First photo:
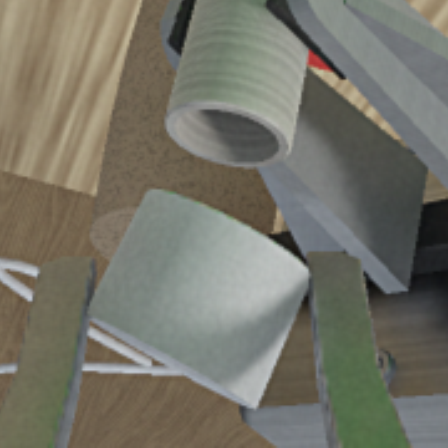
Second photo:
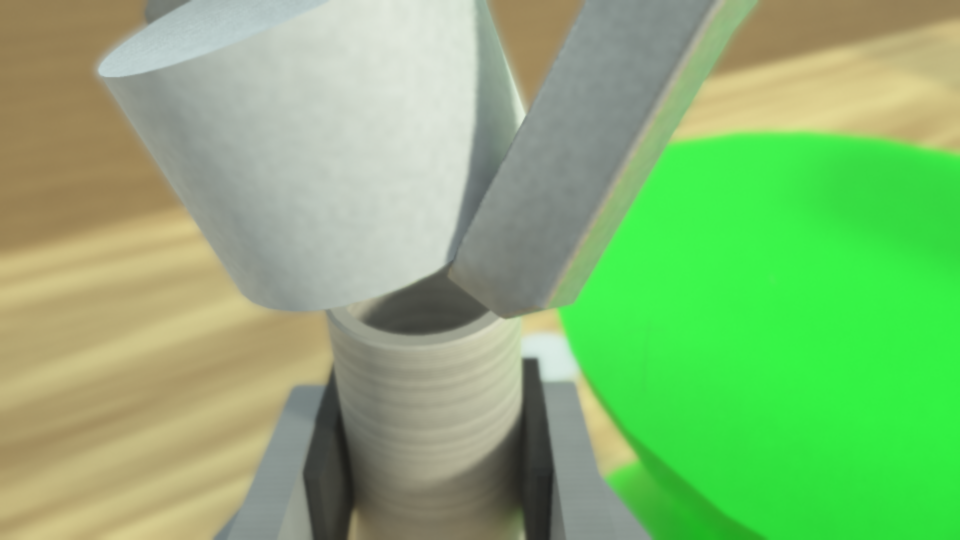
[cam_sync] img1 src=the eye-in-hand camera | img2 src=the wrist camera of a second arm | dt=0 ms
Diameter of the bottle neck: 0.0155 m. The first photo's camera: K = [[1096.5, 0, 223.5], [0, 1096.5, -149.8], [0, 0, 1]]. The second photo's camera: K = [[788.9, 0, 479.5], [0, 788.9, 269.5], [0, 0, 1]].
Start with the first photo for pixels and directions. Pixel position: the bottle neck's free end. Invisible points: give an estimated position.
(226, 137)

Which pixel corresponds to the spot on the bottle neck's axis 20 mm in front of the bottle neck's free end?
(189, 305)

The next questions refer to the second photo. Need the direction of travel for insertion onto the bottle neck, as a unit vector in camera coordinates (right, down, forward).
[0.02, 0.81, 0.58]

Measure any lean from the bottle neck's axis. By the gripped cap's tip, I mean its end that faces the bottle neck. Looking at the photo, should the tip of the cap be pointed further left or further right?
It should be pointed further left.

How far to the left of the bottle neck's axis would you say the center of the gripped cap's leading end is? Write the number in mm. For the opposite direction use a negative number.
2.1

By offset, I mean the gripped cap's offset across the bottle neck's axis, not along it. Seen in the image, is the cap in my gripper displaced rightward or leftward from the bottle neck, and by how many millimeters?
Leftward, 2.1 mm

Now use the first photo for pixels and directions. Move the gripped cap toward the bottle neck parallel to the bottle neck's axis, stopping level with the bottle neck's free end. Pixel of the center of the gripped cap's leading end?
(244, 157)

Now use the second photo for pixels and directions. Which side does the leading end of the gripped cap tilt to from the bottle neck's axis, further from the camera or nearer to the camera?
Nearer

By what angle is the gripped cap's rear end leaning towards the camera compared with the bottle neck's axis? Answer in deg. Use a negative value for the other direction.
-4

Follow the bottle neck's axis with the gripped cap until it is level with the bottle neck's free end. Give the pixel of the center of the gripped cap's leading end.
(397, 321)

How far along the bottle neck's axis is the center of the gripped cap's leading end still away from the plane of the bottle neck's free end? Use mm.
9.6 mm

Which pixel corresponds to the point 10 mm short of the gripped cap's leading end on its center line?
(317, 69)

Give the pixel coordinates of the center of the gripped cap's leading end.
(385, 208)

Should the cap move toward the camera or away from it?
away

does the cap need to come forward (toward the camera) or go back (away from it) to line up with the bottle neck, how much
back, 4.6 mm

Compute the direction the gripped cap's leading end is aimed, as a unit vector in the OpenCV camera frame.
[0.34, 0.78, 0.52]

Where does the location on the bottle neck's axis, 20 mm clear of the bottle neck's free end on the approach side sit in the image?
(401, 27)

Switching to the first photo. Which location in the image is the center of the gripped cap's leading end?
(228, 233)

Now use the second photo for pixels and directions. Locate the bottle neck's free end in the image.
(422, 282)

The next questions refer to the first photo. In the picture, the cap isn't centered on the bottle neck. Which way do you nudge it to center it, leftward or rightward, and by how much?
Leftward, 2.6 mm
